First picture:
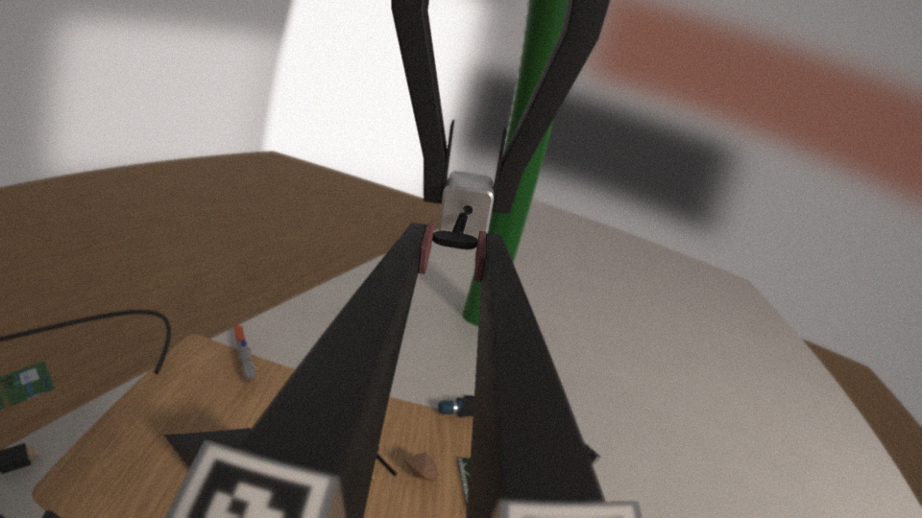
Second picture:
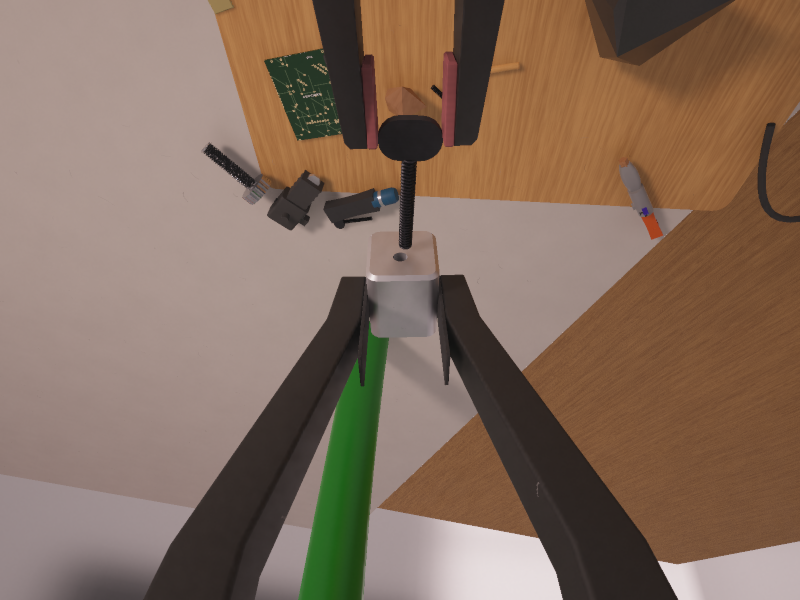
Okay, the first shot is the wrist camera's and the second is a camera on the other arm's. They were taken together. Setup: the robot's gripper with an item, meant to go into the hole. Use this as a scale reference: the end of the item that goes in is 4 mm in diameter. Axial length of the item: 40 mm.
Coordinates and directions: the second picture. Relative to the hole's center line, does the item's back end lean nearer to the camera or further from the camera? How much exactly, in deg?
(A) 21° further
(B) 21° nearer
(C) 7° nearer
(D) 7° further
C
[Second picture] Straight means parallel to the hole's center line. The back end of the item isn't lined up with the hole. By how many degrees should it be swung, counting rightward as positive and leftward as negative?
-2°
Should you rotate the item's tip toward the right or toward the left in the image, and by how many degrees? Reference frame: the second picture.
Toward the right, 2°
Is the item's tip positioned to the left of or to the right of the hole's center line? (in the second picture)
right
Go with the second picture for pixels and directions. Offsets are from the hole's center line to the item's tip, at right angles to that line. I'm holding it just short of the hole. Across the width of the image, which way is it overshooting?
To the right.
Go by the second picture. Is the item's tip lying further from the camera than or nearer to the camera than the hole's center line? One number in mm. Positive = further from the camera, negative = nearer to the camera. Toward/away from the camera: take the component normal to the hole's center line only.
2.4
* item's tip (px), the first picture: (463,216)
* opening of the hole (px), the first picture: (467,210)
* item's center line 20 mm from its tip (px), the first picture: (458,229)
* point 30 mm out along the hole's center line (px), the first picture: (463,239)
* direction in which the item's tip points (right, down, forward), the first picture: [0.09, -0.32, 0.94]
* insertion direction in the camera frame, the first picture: [0.07, -0.44, 0.90]
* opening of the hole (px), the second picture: (400,256)
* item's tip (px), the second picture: (405,245)
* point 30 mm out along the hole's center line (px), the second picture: (398,161)
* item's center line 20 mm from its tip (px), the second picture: (407,189)
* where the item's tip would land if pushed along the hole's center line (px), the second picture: (405,251)
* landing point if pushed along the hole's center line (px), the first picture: (463,214)
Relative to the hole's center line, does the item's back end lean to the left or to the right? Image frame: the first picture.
left
